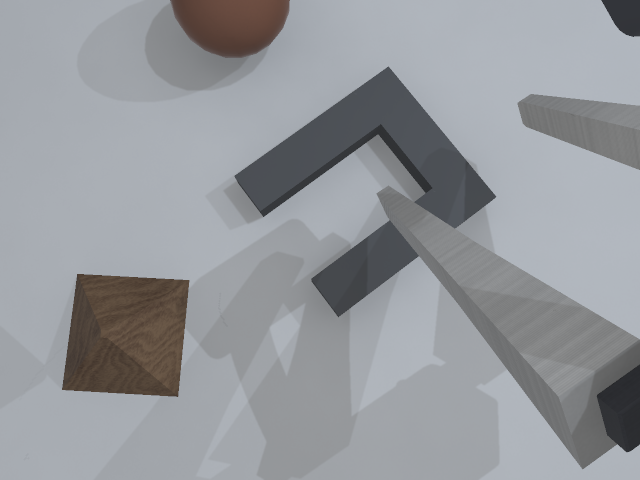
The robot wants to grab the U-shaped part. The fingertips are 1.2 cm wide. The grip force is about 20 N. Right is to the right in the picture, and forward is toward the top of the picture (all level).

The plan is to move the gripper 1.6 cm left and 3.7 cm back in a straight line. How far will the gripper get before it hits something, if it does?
All the way
